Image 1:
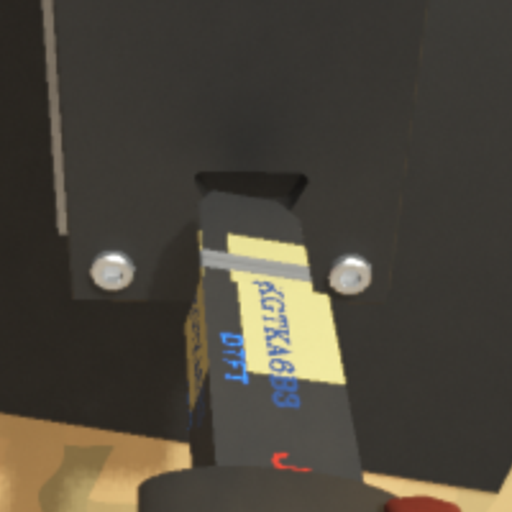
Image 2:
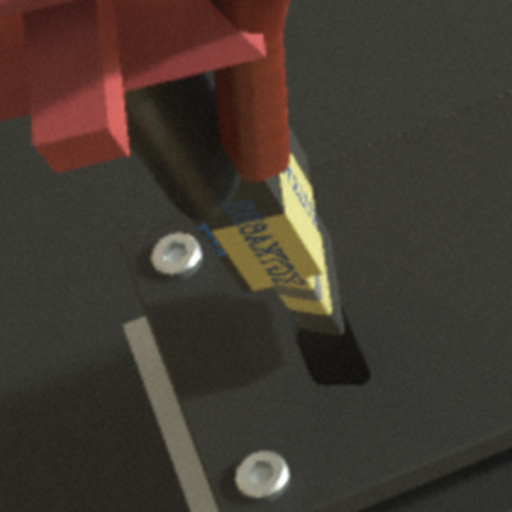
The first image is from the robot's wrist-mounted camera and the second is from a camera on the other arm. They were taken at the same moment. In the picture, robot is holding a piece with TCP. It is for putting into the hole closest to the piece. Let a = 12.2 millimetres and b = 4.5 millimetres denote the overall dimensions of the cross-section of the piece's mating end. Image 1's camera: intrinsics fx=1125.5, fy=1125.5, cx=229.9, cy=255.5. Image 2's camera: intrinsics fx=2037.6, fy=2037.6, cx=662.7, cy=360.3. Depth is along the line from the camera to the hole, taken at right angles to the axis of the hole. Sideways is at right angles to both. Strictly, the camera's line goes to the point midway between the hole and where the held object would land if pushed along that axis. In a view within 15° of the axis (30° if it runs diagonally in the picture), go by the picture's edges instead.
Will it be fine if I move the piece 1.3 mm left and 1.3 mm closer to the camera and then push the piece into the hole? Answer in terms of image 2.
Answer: No. Tilt the piece's tail end 6° right and 4° farther from the camera, pivoting on its leading end. Turn it 13° counterclockwise, as seen from its tail end. Then make that move, and slide it straight in.
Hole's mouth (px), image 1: (250, 193)
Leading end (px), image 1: (242, 206)
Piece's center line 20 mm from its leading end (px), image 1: (257, 328)
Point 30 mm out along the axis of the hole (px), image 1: (259, 354)
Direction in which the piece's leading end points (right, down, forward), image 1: [-0.07, -0.66, 0.75]
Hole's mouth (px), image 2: (326, 340)
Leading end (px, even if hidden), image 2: (325, 302)
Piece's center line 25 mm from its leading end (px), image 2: (252, 187)
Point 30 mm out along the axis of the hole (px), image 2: (265, 179)
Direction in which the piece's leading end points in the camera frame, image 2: [0.12, 0.41, 0.91]
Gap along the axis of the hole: 5.1 mm
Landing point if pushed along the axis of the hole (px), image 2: (334, 327)
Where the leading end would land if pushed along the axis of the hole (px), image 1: (241, 183)
